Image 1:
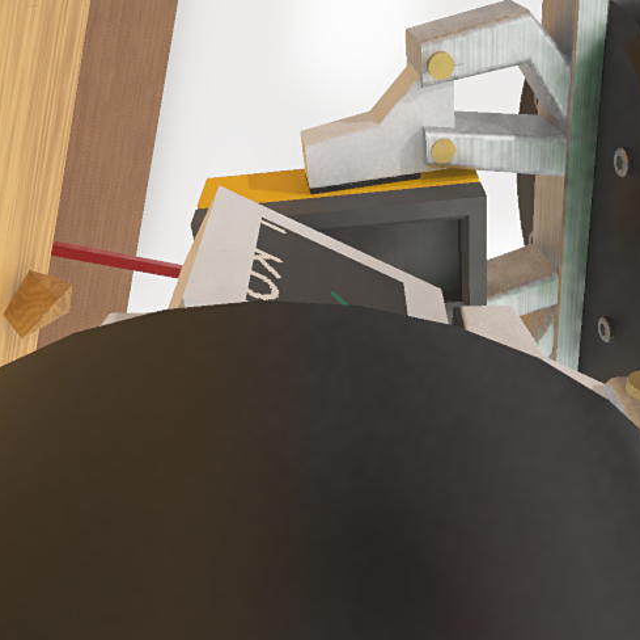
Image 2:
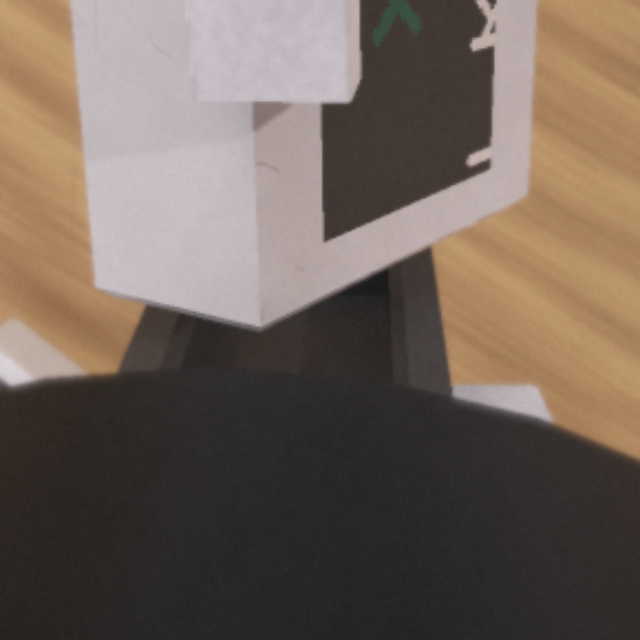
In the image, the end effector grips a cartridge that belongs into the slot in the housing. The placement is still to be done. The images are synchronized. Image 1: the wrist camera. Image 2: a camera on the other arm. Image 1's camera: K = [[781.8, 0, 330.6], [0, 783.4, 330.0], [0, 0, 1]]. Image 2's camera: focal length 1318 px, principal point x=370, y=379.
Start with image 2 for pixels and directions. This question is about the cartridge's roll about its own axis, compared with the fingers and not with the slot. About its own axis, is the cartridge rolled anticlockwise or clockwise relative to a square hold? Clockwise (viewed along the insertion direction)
Clockwise

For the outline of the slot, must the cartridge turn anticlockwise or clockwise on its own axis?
Anticlockwise

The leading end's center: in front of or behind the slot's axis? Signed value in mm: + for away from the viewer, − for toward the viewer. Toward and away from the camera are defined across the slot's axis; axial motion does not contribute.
5.0

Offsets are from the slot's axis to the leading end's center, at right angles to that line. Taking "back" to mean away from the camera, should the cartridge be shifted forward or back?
forward

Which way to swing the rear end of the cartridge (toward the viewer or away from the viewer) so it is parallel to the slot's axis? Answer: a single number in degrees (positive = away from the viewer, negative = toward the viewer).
-1

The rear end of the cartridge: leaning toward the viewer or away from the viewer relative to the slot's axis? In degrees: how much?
Away, 1°

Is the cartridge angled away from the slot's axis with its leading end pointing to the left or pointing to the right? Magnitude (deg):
Right, 1°
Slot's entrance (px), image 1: x=344, y=275
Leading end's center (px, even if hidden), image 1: x=313, y=273
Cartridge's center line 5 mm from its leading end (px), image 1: x=312, y=287
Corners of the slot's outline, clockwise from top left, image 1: x=218, y=244, x=462, y=221, x=463, y=304, x=234, y=324
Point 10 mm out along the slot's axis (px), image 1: x=344, y=302
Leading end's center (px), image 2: x=335, y=244
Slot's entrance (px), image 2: x=291, y=320
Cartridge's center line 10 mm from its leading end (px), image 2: x=333, y=131
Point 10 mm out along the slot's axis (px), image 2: x=289, y=208
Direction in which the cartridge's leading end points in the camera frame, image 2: [0.00, 0.92, 0.39]
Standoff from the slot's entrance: 5.3 mm
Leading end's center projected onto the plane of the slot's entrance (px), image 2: x=335, y=300
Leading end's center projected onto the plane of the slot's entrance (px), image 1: x=314, y=260

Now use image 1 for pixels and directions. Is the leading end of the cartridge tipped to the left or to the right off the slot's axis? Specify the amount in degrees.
Right, 1°
